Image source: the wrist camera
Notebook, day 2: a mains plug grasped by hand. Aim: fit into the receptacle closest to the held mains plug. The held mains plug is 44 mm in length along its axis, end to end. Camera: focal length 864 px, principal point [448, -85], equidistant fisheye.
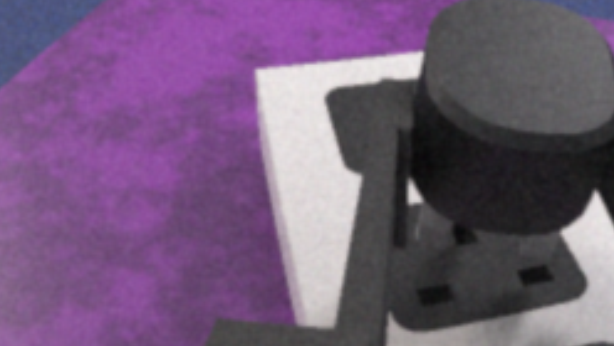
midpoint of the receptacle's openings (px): [472, 254]
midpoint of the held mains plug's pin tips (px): [481, 213]
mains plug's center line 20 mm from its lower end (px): [501, 149]
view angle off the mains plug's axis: 41.9°
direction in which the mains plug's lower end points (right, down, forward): [-0.17, 0.85, 0.49]
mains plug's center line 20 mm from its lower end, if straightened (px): [489, 142]
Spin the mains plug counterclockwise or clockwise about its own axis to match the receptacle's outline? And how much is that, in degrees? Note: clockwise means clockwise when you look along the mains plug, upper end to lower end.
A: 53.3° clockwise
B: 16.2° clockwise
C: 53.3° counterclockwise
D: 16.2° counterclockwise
D
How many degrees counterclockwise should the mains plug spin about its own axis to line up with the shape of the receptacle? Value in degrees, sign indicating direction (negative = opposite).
16.2
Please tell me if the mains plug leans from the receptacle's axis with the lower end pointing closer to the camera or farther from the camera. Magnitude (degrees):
4.6° farther
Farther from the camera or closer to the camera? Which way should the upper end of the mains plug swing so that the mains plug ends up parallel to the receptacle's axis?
farther
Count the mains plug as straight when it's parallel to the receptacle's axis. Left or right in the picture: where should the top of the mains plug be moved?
Left
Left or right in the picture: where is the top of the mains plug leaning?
Right
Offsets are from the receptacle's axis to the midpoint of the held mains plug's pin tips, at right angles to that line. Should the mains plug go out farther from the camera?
No
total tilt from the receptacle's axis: 8.5°
